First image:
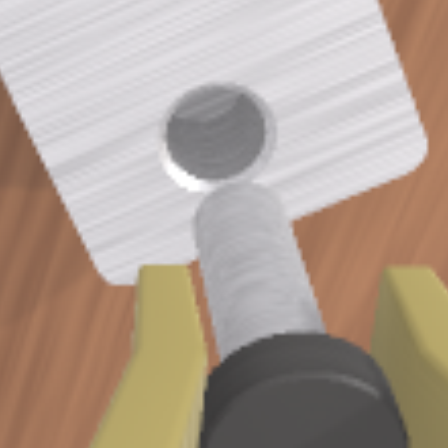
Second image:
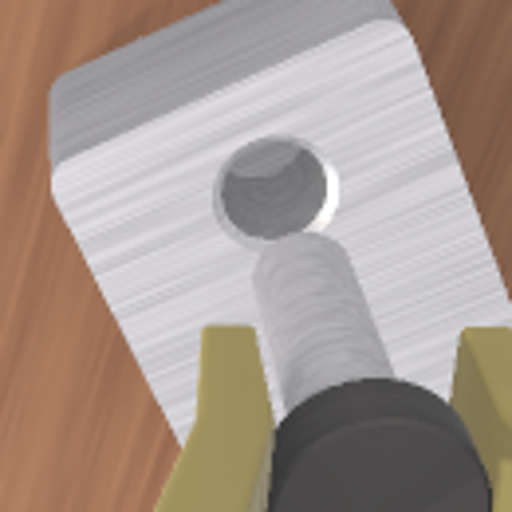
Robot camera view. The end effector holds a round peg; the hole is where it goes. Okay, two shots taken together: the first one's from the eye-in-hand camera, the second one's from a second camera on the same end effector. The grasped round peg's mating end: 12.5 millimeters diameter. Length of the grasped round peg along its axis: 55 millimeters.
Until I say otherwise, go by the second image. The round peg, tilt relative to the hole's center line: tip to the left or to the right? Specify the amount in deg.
0°
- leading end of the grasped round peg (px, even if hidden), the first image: (238, 219)
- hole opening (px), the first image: (216, 139)
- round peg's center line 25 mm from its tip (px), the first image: (264, 315)
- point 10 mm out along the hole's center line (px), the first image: (225, 168)
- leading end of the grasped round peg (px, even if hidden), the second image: (300, 273)
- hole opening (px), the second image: (275, 195)
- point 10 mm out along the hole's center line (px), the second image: (284, 225)
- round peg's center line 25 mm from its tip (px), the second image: (332, 369)
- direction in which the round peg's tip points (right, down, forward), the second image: [-0.02, -0.51, 0.86]
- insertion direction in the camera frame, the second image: [-0.01, -0.52, 0.85]
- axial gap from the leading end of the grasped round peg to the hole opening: 25.2 mm
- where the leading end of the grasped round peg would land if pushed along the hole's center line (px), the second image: (276, 192)
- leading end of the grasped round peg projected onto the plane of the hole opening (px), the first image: (216, 141)
